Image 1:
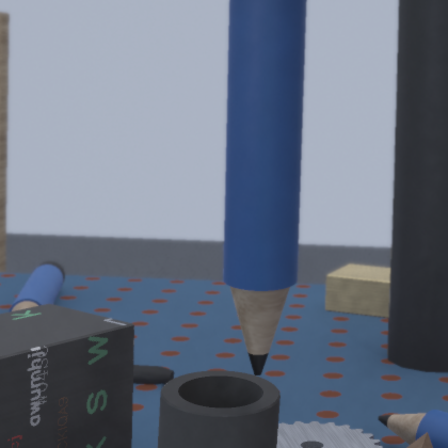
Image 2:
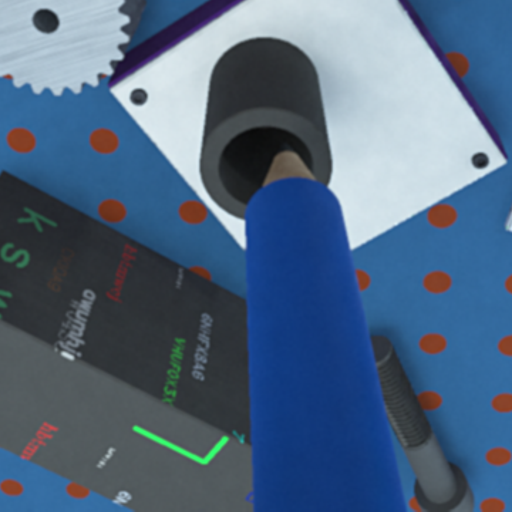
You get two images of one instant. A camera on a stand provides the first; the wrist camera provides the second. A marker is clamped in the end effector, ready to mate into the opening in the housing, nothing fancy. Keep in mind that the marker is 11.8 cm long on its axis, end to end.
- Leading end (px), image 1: x=257, y=374
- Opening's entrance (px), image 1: x=221, y=391
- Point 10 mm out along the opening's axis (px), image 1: x=223, y=351
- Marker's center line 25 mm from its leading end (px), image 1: x=260, y=273
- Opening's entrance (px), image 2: x=266, y=168
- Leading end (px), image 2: x=284, y=146
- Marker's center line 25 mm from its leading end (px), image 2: x=294, y=224
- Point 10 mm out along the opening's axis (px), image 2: x=266, y=194
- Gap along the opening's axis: 0.0065 m
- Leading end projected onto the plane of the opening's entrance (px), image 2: x=283, y=130
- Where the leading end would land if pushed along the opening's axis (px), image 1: x=255, y=400
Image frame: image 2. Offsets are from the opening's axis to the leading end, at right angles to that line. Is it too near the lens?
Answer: Yes
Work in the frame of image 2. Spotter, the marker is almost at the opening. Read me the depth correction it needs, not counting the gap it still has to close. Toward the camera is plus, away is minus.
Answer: -8.9 mm
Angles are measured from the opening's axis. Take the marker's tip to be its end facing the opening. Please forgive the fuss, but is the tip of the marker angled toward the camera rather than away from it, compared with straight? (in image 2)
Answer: Yes
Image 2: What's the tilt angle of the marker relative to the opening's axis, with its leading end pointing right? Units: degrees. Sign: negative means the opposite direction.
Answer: -1.8
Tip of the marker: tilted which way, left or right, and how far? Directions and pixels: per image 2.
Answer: 1.8° to the left
